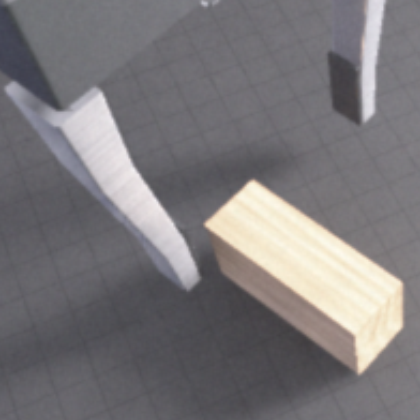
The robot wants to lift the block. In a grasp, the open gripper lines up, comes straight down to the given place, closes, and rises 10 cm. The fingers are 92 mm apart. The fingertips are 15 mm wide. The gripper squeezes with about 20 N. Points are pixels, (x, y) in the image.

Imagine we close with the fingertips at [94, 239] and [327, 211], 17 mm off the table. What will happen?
A finger catches its edge, and pushes it aside.
